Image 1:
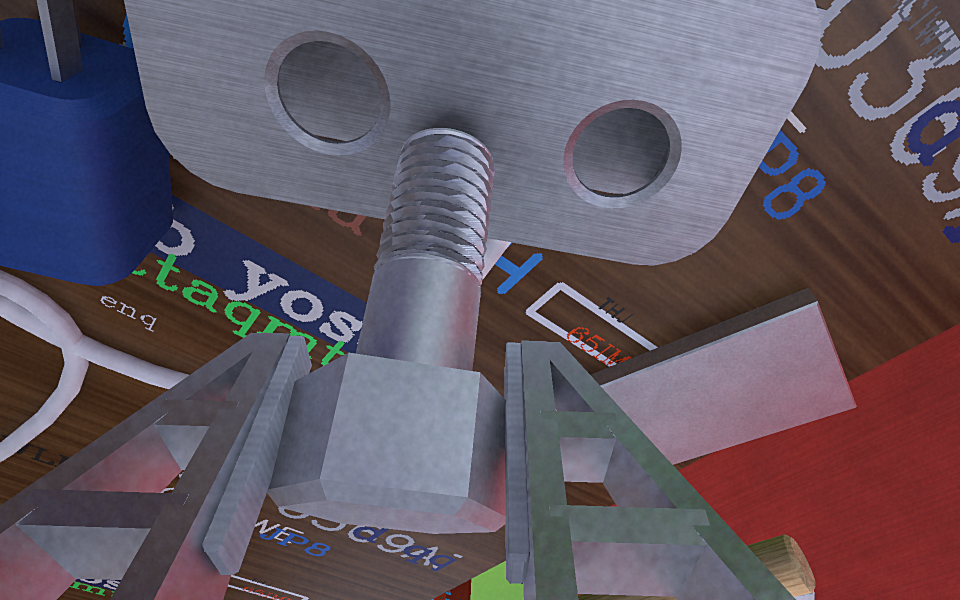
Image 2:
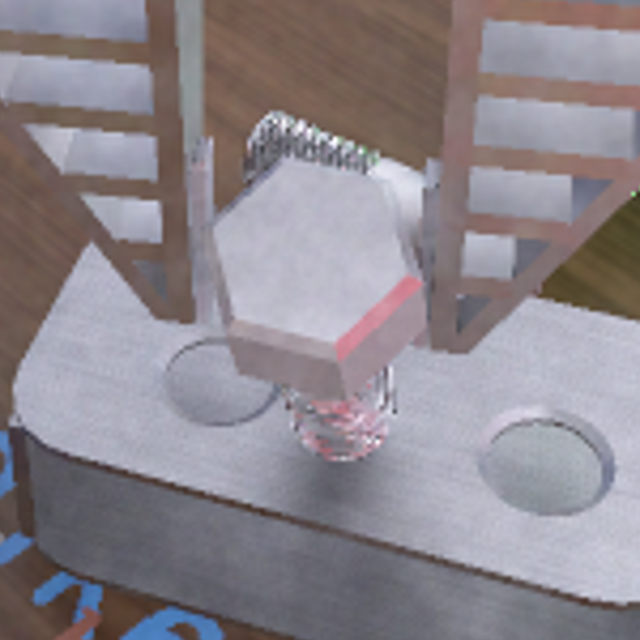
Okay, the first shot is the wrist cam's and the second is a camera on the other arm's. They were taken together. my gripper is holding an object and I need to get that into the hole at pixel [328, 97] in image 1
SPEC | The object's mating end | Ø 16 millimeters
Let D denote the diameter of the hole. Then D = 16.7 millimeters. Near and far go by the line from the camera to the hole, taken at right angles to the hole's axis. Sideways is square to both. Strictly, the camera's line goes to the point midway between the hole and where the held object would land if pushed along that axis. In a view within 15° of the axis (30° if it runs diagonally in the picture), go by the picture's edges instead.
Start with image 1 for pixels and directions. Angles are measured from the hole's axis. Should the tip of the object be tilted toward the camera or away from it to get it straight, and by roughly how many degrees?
Away from the camera, 20°
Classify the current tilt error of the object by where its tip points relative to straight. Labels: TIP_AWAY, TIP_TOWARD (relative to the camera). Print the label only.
TIP_TOWARD
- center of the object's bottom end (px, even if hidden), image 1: (447, 161)
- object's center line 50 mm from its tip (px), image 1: (396, 472)
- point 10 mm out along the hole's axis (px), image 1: (311, 122)
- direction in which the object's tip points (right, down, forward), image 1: [0.09, -0.87, 0.48]
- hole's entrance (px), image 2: (218, 375)
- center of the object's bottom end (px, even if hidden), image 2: (342, 410)
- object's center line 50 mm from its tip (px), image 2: (312, 268)
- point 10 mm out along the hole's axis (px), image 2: (217, 329)
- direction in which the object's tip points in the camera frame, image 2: [0.15, 0.54, 0.83]
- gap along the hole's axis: 4.8 mm
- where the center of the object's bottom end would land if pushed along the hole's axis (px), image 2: (341, 432)
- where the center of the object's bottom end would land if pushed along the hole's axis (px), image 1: (449, 148)
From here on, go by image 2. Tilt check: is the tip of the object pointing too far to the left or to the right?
right
